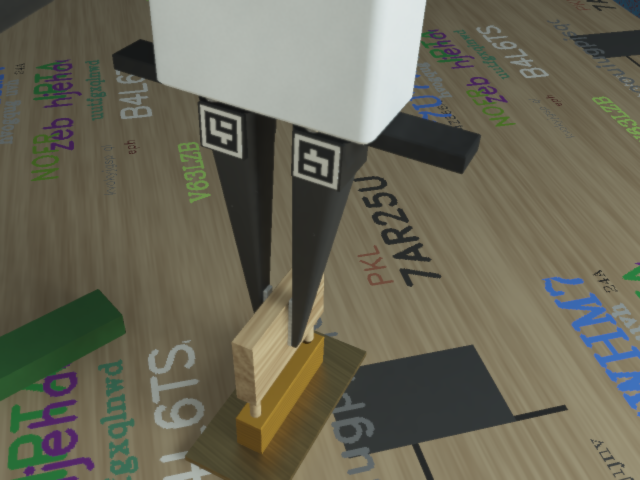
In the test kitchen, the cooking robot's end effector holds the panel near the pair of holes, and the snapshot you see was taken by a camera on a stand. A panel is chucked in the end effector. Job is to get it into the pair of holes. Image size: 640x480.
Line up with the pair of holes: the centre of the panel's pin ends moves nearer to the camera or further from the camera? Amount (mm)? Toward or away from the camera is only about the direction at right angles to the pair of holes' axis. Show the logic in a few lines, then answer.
Lower end at [283, 374], pair of holes at [282, 374]
Gap along the axis ≈ 9.5 mm
Pushed straight in, it lands at [283, 388]
Its miss has a component of 13.6 px nearer to the camera
Scale that way ≈ 1.81 px/mm
Offset = 13.6 / 1.81 = 7.5 mm
Final answer: further, 7.5 mm

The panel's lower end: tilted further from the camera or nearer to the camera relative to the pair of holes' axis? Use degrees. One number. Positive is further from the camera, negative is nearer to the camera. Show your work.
If it were straight, the panel would be seen about 39° from end-on
It's seen about 39° from end-on
Its rear end leans 39 - 39 = 0°
Final answer: 0

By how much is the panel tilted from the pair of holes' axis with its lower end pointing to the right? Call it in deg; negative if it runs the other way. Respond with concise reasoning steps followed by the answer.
Lower end at [283, 374]
30 mm back along its center line: [282, 326]
If it were straight, that would be at [283, 326]
The difference has a component of 1.8 px to the left
At about 2.49 px/mm, that's 1.8 / 2.49 = 0.7 mm
Its rear end leans asin(0.7 / 30) = 1° that way, so its lower end points to the right
Final answer: 1

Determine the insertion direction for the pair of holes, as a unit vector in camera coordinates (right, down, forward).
[-0.04, 0.76, 0.65]

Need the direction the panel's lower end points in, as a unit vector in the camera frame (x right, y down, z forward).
[-0.01, 0.77, 0.64]

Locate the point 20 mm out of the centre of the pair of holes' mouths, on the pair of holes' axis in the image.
[282, 344]
